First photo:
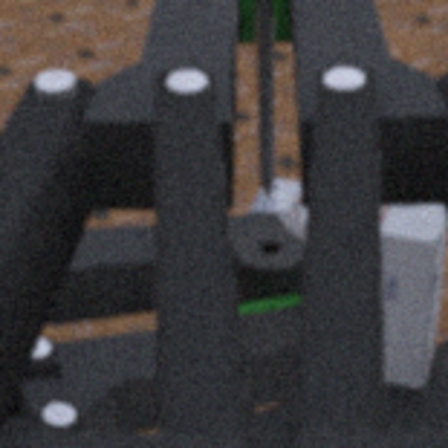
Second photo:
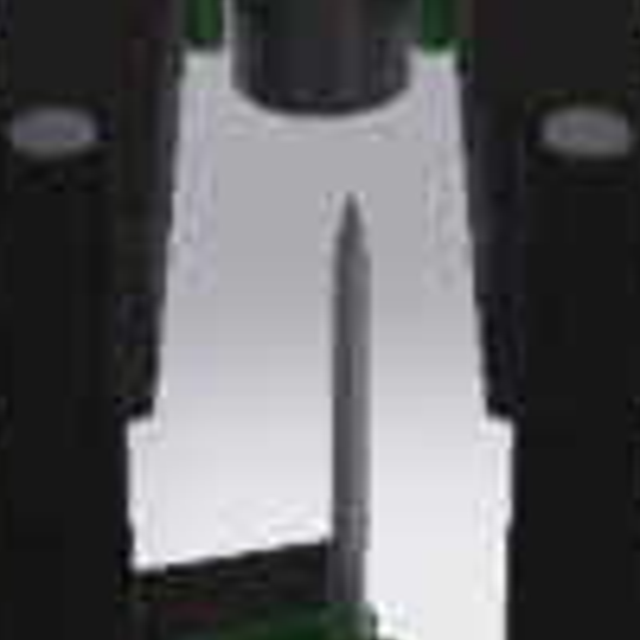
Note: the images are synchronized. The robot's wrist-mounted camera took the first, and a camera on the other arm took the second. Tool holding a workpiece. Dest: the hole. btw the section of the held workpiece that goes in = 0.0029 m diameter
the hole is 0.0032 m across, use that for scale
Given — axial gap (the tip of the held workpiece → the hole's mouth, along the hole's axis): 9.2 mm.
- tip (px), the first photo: [267, 197]
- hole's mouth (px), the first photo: [269, 247]
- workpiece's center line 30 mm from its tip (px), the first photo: [264, 44]
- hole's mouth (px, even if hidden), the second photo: [322, 80]
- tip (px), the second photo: [350, 196]
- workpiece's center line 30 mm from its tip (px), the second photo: [350, 553]
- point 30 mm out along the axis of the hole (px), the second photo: [328, 446]
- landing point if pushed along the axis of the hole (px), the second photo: [349, 79]
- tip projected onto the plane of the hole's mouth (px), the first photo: [266, 240]

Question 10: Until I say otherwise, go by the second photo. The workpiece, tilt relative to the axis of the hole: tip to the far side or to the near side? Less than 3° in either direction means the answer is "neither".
neither

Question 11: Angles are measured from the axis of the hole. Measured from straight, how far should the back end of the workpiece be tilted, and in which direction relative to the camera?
2°, away from the camera

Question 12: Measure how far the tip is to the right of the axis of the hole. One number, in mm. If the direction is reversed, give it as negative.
1.8

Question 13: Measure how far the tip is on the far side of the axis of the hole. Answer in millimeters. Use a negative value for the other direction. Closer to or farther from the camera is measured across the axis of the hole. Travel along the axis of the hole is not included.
0.2
